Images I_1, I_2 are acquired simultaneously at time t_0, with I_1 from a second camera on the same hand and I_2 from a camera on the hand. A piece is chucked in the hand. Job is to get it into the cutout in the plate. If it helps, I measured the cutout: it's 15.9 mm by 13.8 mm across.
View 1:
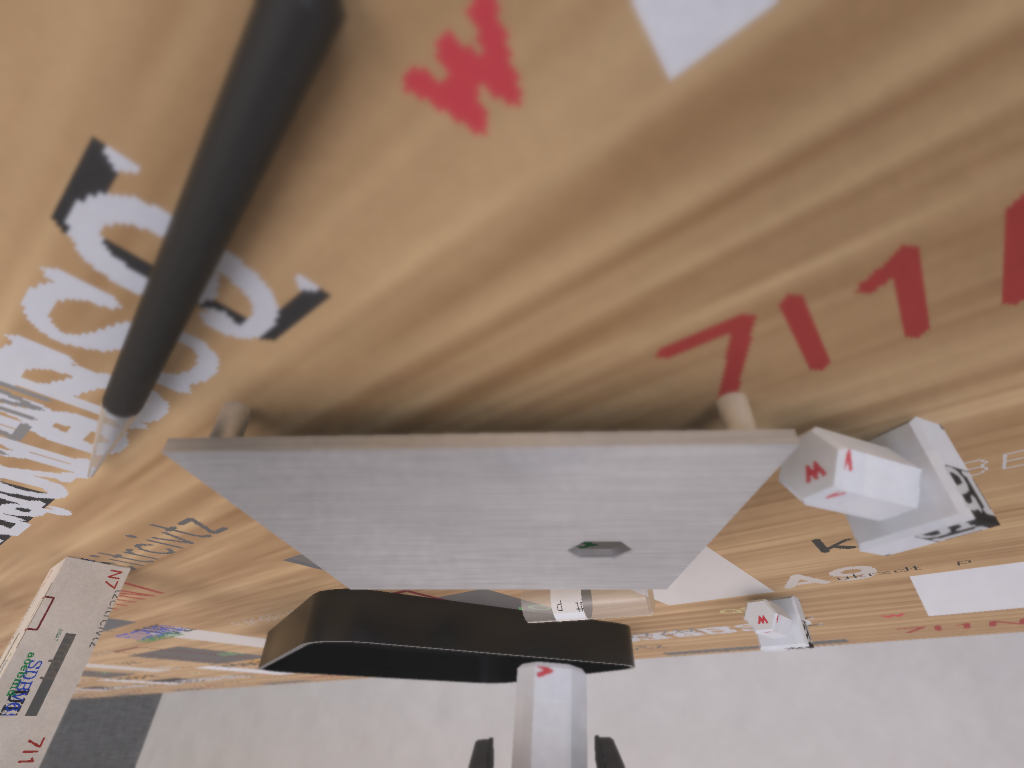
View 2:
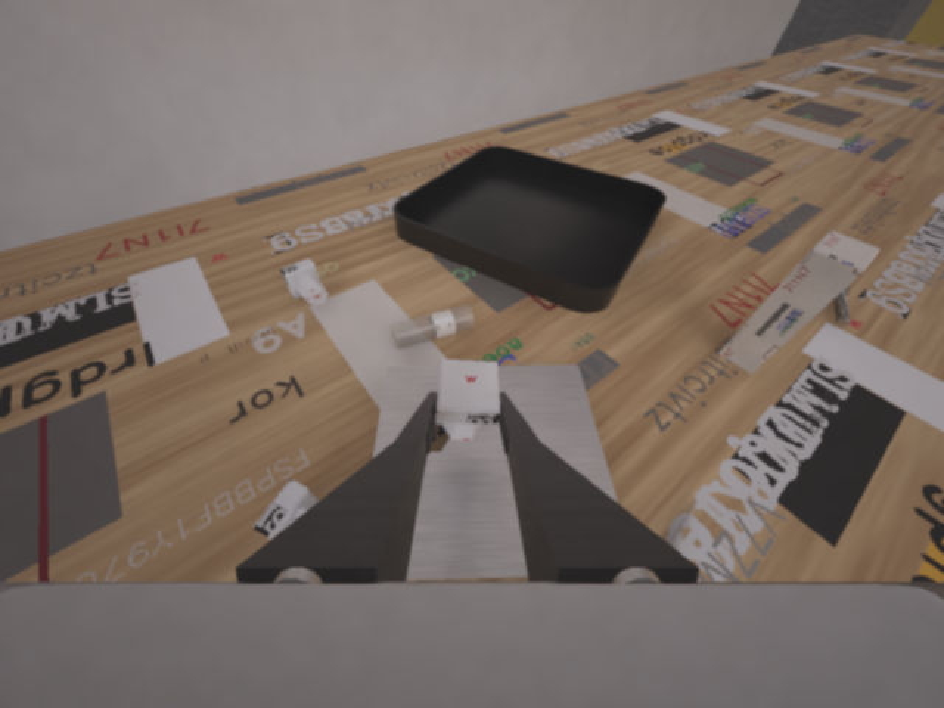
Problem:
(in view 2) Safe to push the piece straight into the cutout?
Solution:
Not yet. Tilt the piece's tail end 4° to the left, pivoting on its tip. Move the piece 12.1 mm to the left and 8.9 mm further from the camera. Then push it straight in.
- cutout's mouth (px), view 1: [599, 550]
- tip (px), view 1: [552, 666]
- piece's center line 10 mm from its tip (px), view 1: [550, 727]
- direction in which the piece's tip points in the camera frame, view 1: [0.08, -0.80, 0.59]
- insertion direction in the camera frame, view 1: [0.01, -0.82, 0.58]
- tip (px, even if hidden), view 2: [461, 426]
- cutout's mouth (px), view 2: [432, 436]
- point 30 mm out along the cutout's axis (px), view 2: [428, 401]
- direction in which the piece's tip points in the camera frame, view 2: [-0.09, 0.63, 0.77]
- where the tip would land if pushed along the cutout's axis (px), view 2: [460, 454]
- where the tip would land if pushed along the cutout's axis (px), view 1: [548, 540]
